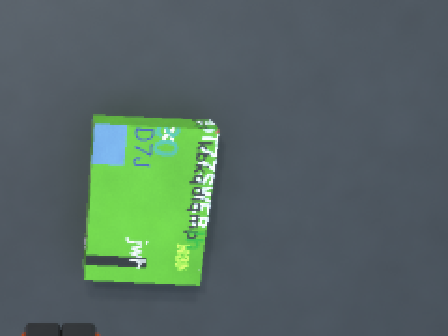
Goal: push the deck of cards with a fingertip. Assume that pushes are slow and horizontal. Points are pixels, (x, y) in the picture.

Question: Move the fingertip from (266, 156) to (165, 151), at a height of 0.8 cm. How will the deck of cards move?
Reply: It slides, and turns counterclockwise by about 30° (seen from above).
